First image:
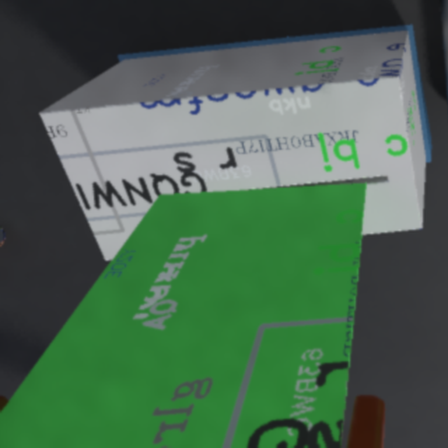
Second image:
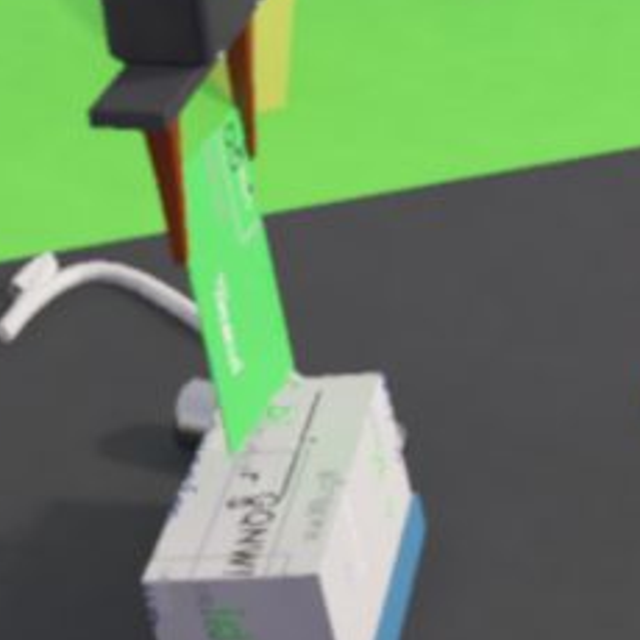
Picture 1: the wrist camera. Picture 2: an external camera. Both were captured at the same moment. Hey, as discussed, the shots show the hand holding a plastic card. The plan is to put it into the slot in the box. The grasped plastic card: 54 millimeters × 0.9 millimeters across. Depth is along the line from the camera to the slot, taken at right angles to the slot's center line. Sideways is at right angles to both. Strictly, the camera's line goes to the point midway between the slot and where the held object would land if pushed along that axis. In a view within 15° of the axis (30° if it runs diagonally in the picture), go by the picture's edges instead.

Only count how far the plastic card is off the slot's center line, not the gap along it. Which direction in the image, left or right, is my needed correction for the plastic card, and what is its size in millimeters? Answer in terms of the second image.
Right, 8.6 mm
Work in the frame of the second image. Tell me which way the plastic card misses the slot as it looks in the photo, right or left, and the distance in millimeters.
Left, 8.6 millimeters
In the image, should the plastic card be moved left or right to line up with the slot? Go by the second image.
Right
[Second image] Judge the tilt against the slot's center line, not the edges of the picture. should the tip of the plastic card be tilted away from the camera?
yes
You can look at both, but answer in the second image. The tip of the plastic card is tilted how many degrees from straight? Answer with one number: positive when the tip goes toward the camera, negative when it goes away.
+4°
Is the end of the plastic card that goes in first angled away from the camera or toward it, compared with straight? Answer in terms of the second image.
toward
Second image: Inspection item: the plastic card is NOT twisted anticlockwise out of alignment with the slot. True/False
True
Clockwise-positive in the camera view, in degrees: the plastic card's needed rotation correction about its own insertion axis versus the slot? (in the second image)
-6°
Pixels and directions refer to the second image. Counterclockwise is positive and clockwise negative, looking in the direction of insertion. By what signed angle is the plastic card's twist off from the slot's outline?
-6°
